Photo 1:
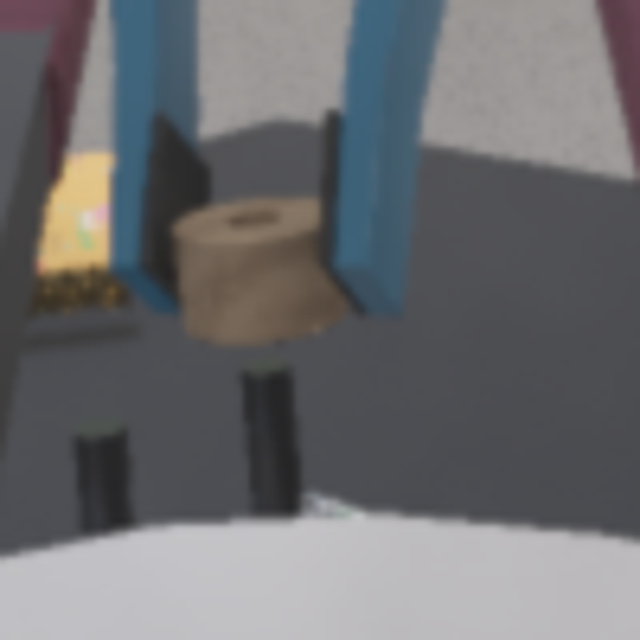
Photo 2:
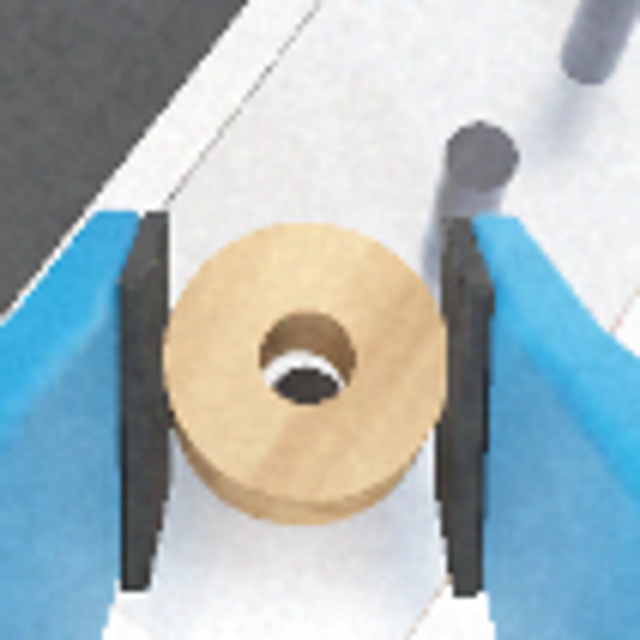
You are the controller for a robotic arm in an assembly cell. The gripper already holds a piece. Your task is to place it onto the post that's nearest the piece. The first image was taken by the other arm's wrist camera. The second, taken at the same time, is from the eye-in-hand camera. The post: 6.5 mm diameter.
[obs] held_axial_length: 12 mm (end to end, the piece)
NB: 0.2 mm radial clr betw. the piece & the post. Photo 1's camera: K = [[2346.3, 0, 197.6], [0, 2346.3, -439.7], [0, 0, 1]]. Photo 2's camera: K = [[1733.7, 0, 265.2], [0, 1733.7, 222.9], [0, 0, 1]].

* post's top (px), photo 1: (265, 364)
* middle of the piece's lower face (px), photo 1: (266, 318)
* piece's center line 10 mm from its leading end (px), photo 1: (257, 239)
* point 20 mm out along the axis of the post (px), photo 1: (251, 206)
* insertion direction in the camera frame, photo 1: [0.09, 1.00, -0.02]
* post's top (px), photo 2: (305, 404)
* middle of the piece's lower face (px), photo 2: (300, 395)
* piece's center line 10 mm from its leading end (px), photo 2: (305, 365)
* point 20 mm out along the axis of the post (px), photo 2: (309, 343)
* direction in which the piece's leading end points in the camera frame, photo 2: [-0.02, 0.32, 0.95]
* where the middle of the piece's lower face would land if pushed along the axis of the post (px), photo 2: (299, 411)
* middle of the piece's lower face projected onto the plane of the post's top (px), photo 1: (270, 363)
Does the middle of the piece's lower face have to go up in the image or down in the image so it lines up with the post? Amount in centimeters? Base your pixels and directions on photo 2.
up, 0.05 cm
